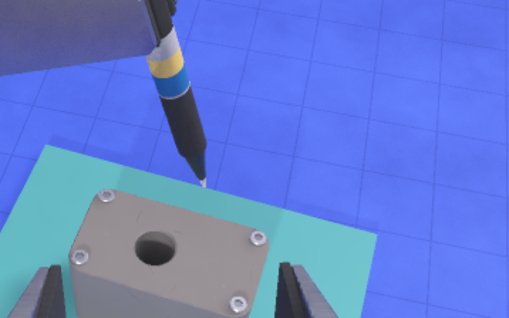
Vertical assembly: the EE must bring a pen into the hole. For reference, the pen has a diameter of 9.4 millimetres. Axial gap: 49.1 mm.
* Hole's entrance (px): (154, 247)
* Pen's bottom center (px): (204, 186)
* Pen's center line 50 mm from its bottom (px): (169, 74)
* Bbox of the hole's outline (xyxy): [134, 230, 175, 264]
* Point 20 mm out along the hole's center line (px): (157, 218)
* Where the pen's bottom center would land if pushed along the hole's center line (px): (191, 261)

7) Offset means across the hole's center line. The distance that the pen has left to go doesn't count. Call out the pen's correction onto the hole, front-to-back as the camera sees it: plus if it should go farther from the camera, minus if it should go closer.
+4.8 mm

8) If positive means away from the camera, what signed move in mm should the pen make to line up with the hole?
+4.8 mm

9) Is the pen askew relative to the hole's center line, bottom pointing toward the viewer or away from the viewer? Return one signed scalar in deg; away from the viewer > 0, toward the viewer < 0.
-0.4

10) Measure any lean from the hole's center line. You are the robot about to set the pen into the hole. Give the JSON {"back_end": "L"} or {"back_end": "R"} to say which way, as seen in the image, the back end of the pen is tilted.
{"back_end": "L"}

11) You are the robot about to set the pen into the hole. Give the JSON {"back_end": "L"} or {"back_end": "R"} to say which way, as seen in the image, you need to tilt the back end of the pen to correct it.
{"back_end": "R"}
